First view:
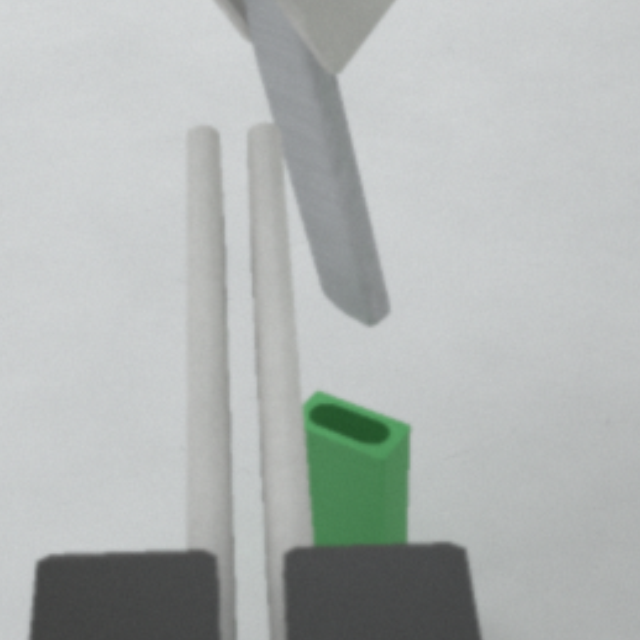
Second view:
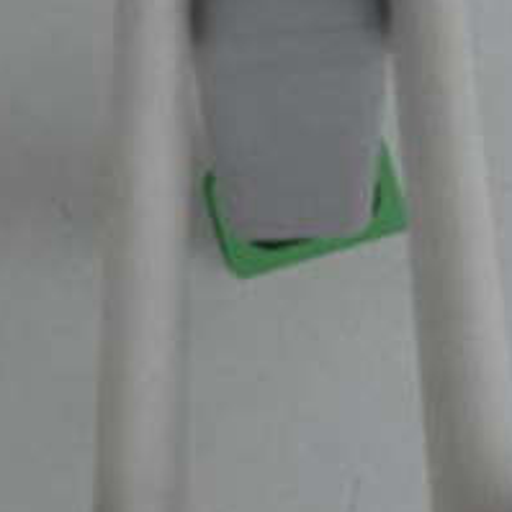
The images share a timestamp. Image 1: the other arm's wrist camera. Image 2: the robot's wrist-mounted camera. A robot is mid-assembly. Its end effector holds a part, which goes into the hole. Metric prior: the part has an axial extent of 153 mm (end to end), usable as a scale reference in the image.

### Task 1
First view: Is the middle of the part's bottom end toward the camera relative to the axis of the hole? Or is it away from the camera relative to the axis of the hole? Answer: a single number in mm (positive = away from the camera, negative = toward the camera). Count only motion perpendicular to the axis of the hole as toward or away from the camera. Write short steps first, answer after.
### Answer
Leading end at (359, 313), hole at (348, 423)
Gap along the axis ≈ 27.5 mm
Pushed straight in, it lands at (359, 427)
Its miss has a component of 3.4 px toward the camera
Scale that way ≈ 3.23 px/mm
Offset = 3.4 / 3.23 = 1.1 mm
=> -1.1

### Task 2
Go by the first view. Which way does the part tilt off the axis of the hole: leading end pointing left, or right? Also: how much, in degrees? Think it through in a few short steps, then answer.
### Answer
Leading end at (359, 313)
50 mm back along its center line: (304, 101)
If it were straight, that would be at (360, 64)
The difference has a component of 55.2 px left
At about 6.19 px/mm, that's 55.2 / 6.19 = 8.9 mm
Its tail end leans asin(8.9 / 50) = 10° that way, so its leading end points right
=> Right, 10°

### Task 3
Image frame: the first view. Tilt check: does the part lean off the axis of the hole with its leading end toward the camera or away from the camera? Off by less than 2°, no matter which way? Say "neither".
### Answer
Away

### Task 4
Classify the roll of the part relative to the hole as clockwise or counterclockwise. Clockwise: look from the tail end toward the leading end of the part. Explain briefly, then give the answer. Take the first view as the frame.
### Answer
Across its leading end, its midline runs from (353, 318) to (365, 308)
Matched to the hole, that would run from (355, 319) to (363, 307)
So it's rolled about 15° clockwise
=> Clockwise
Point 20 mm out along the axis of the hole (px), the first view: (348, 342)
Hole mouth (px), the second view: (310, 207)
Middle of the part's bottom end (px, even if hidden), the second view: (297, 221)
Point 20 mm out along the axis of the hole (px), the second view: (315, 212)
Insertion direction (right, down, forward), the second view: [0.01, 0.08, 1.00]
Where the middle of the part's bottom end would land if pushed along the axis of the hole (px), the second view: (292, 213)
